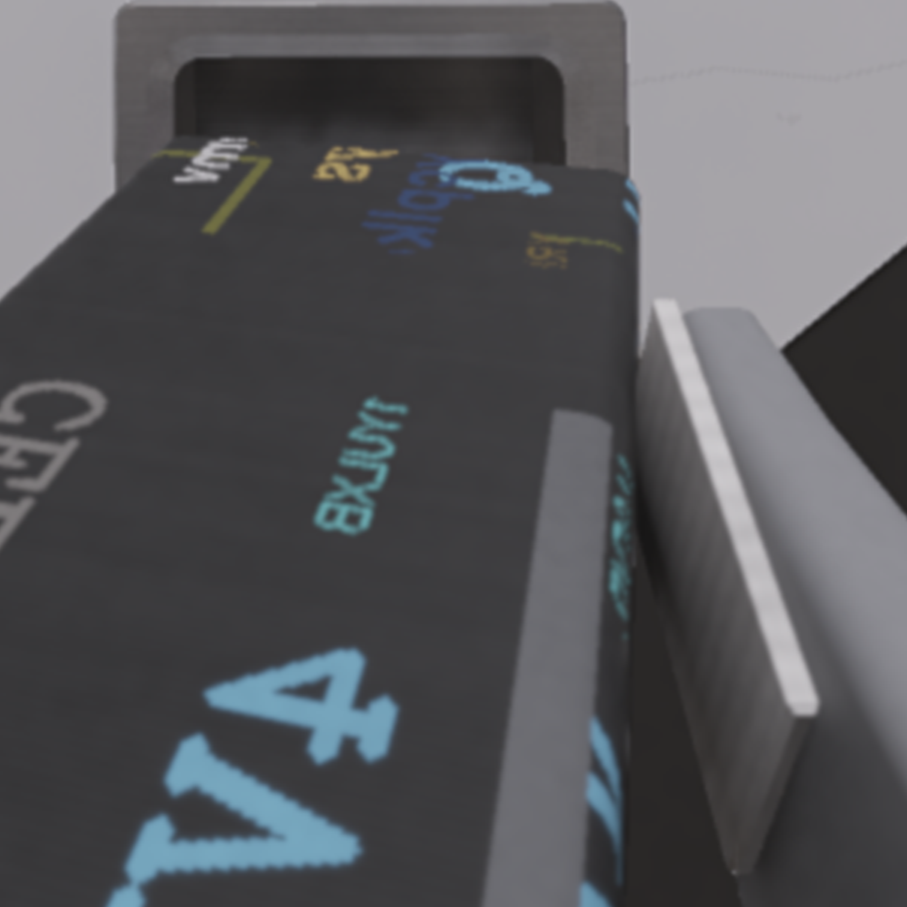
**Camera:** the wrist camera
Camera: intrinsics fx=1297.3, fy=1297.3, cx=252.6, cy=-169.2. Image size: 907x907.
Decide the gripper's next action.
Tilt the held object's back end 14.0 degrees to the right and 8.7 degrees toward the top of the picture, pivoting on its tip. Move the held object 0.7 mm to the left and 2.0 mm toward the top of the picture. Then push it straight in.
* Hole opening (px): x=368, y=159
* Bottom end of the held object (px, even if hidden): x=389, y=260
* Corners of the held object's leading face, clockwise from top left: x=167, y=138, x=633, y=175, x=632, y=393, x=174, y=334
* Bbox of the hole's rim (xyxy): [170, 58, 572, 260]
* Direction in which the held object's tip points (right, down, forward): [0.30, -0.11, 0.95]
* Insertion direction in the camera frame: [0.06, 0.04, 1.00]
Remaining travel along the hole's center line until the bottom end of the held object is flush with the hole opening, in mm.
Unclear when looking along the axis: roughly 14 to 26 mm. A side view would help.
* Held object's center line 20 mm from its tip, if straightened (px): x=408, y=376
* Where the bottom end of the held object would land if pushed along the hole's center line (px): x=377, y=184
